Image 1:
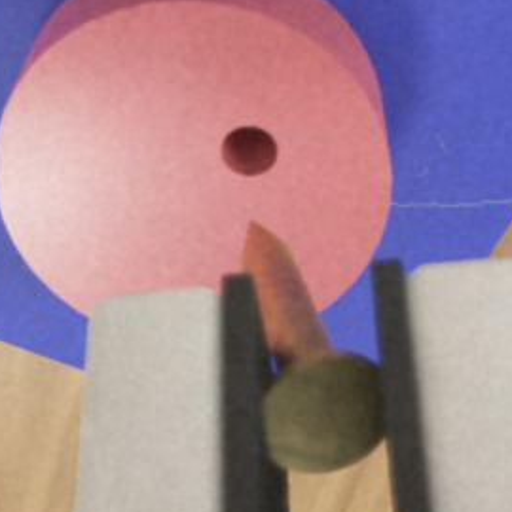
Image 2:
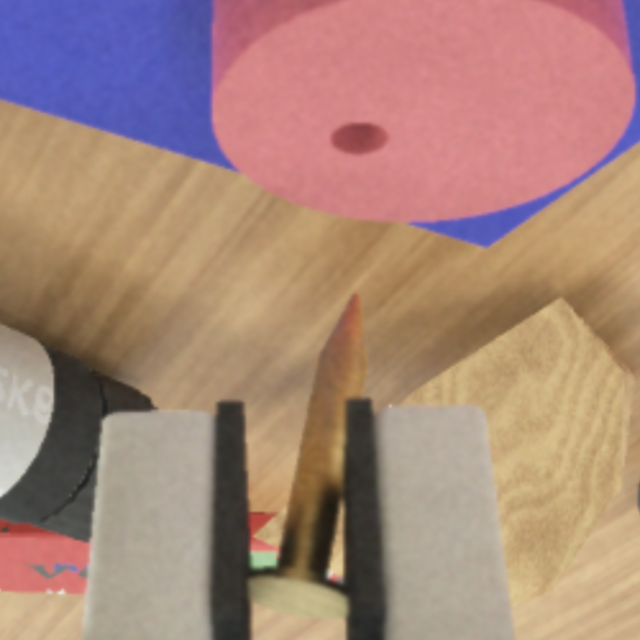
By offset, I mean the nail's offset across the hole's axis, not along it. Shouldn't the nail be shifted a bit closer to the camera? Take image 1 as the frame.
No
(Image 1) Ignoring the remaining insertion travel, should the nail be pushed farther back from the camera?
Yes.
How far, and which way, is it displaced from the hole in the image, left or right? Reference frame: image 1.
0.7 mm right
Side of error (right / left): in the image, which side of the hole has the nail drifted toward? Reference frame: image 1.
Right
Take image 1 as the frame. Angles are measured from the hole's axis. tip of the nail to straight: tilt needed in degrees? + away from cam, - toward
-3°
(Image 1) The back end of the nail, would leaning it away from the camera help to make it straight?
Yes
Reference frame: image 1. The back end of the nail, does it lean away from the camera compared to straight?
No
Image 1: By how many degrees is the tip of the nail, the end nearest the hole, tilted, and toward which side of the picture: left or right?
12° to the left
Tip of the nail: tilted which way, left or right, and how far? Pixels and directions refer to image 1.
12° to the left
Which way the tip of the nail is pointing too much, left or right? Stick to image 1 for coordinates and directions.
It points too much to the left.
